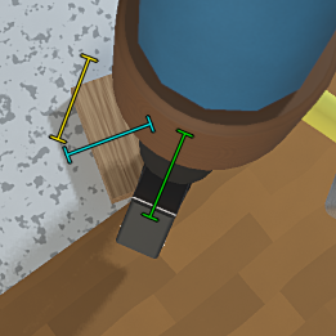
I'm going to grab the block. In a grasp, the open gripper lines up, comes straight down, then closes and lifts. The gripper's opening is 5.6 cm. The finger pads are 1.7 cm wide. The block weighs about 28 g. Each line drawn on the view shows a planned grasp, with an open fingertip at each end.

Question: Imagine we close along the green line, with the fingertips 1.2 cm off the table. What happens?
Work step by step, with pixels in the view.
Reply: Open fingertips: (149, 217) and (185, 133)
Way in: clear.
The fingers overlap it by 0.6 cm from their tips.
They meet a corner or a slope.
That's too steep for friction to hold.
Answer: It slips out as the fingers close.
